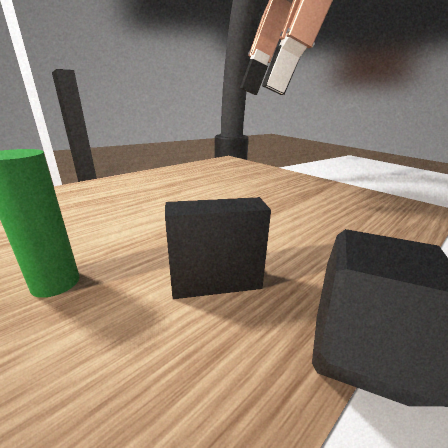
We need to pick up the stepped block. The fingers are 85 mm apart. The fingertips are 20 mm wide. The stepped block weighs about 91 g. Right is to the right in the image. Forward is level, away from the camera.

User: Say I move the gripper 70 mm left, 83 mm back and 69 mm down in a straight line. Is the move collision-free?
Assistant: Yes.
